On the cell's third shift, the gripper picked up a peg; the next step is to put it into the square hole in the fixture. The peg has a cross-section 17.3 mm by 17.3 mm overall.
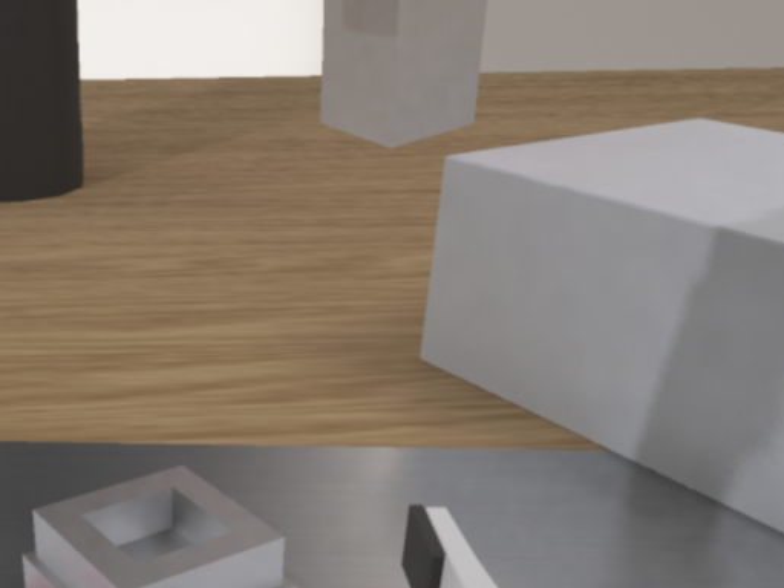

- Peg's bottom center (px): (395, 123)
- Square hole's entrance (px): (155, 523)
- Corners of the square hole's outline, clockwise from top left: (81, 514), (172, 486), (232, 531), (136, 564)
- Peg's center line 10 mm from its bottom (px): (400, 57)
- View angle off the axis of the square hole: 59.6°
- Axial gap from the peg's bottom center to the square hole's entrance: 63.8 mm
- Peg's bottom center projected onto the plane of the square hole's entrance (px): (360, 472)
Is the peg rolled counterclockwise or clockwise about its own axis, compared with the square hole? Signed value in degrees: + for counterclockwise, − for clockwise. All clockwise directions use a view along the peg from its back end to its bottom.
-0.9
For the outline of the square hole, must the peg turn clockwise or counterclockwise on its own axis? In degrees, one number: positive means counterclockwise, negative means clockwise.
0.9
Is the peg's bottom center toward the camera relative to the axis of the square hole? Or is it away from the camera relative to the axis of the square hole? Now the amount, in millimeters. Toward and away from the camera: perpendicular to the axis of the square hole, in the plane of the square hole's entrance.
Away, 23.0 mm
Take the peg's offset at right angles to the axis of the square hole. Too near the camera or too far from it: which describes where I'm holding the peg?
Too far from it.
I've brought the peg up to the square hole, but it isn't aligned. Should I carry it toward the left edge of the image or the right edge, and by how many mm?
The left edge, 37.5 mm
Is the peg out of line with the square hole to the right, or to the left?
right
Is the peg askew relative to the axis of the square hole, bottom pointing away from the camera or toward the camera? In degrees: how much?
Away, 6.8°
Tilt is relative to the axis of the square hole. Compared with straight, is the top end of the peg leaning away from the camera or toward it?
Toward
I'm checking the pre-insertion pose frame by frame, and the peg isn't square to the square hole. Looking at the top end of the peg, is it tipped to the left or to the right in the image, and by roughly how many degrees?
To the left, about 2.7°
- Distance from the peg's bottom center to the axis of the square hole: 44.0 mm
